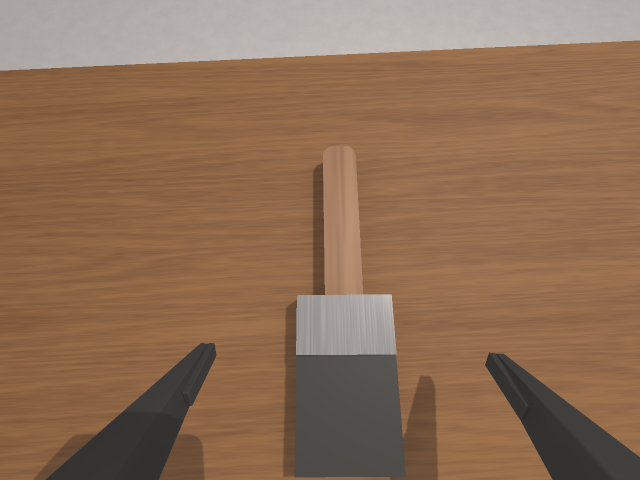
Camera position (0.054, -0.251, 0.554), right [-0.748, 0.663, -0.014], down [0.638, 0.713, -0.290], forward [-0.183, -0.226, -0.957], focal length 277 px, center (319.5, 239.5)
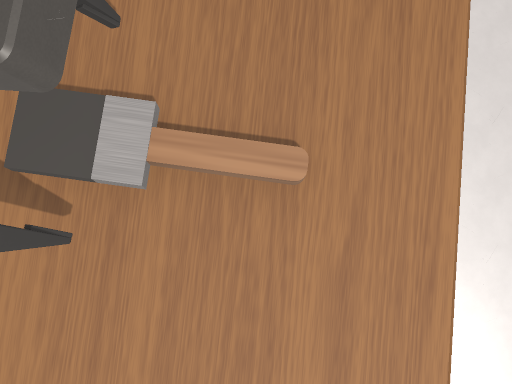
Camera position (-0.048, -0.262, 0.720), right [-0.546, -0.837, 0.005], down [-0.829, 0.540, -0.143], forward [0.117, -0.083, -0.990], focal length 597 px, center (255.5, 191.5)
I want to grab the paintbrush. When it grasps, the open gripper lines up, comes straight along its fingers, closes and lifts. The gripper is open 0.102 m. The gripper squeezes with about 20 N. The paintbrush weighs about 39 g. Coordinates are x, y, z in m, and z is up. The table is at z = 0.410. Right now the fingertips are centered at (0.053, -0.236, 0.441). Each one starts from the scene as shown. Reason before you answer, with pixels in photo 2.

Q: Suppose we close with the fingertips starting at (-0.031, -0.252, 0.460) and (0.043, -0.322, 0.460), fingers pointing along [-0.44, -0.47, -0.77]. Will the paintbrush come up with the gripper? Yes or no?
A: Open fingertips: (212, 257) and (254, 37)
Their height above the table: 0.050 m
Way in: clear.
Between the pads: nothing. They close 0.047 m short of it.
Answer: No

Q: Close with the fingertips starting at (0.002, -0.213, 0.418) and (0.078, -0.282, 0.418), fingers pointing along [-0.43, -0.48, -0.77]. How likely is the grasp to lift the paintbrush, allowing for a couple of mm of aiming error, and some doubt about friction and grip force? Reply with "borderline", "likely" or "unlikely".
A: Open fingertips: (118, 247) and (154, 56)
Their height above the table: 0.008 m
Way in: clear.
The fingers overlap it by 0.009 m from their tips.
Width at the pads: 0.043 m
Once gripped, the pads press on it head-on.
Weight: about 39 g
Center of mass: (137, 144)
The pads can hold that.
Answer: likely

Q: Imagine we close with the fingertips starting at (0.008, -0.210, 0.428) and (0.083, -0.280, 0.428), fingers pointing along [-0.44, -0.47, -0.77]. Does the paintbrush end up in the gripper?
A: Open fingertips: (101, 239) and (143, 43)
Their height above the table: 0.018 m
Way in: clear.
Between the pads: nothing. They close 0.003 m short of it.
Answer: No.
